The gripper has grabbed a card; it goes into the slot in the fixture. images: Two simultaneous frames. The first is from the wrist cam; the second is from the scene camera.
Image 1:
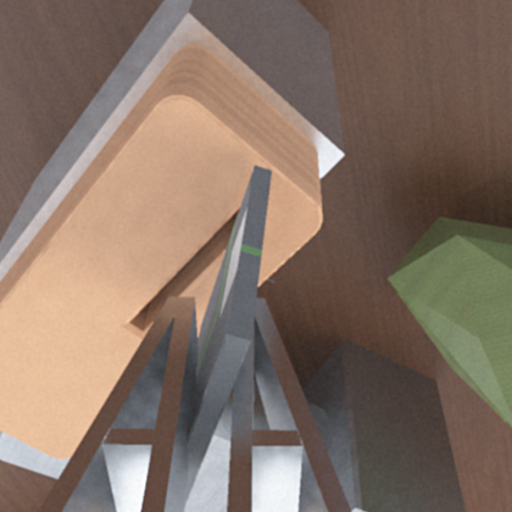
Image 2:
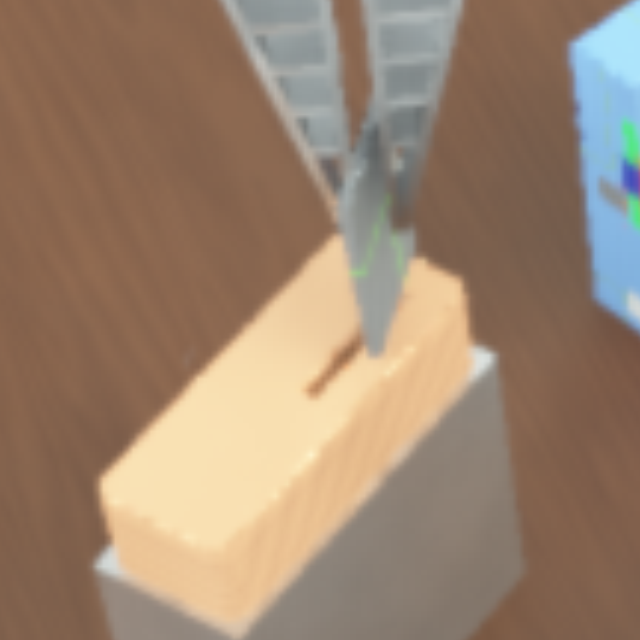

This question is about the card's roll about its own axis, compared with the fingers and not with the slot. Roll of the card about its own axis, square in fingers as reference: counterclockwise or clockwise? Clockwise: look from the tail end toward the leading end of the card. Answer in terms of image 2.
clockwise
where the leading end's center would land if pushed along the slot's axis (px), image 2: (394,311)
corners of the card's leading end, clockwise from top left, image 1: (254,164), (272,169), (216,328), (201,323)
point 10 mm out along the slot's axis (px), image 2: (348,297)

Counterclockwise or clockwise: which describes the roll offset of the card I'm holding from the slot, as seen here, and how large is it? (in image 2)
Counterclockwise, 24°.

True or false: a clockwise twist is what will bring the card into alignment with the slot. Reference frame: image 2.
True
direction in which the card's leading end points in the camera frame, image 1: [0.07, -0.65, 0.75]

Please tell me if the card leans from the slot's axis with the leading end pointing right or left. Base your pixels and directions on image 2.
right

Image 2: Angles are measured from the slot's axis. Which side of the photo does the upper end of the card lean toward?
The left.
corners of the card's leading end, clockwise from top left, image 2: (403,246), (416,247), (382,359), (368,358)
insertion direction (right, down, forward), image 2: [0.03, 0.58, 0.82]
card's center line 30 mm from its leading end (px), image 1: (203,422)
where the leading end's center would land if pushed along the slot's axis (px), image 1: (234,243)
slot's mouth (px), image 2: (356,341)
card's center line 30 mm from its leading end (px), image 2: (362,160)
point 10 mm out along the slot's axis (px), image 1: (179,323)
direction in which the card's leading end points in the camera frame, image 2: [0.07, 0.59, 0.80]

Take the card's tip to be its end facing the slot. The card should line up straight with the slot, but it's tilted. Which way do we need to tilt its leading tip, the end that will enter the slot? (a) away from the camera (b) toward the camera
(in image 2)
a

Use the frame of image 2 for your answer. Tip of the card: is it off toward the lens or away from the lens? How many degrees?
Toward the lens, 2°
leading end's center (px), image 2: (392,302)

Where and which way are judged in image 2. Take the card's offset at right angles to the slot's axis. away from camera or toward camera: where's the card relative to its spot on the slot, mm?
away from camera, 4.9 mm

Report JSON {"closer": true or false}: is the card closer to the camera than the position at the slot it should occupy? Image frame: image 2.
{"closer": false}
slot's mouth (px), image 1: (187,277)
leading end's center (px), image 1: (233,253)

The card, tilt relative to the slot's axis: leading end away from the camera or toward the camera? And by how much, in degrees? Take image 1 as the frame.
away, 1°
